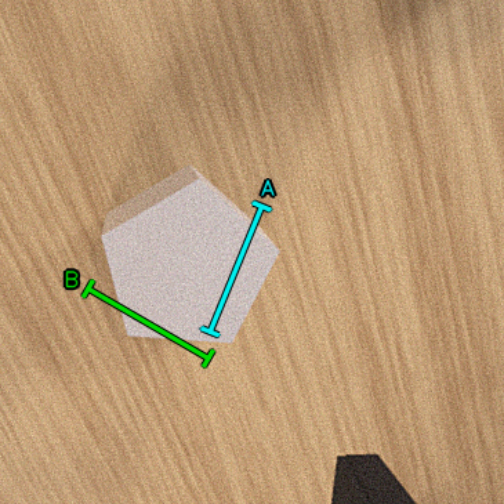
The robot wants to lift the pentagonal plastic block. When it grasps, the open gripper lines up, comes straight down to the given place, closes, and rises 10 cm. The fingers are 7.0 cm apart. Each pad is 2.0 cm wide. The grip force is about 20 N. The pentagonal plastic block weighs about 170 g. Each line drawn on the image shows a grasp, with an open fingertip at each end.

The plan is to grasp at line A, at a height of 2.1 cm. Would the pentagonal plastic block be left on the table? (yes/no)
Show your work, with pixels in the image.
Open fingertips: (210, 331) and (261, 206)
Way in: clear.
The fingers overlap it by 2.4 cm from their tips.
Width at the pads: 6.0 cm
Once gripped, the pads press on it about 20° from head-on.
Weight: about 170 g
Center of mass: (184, 256), 2.9 cm horizontally from the middle of where it's gripped
The pads can hold that.
Answer: no
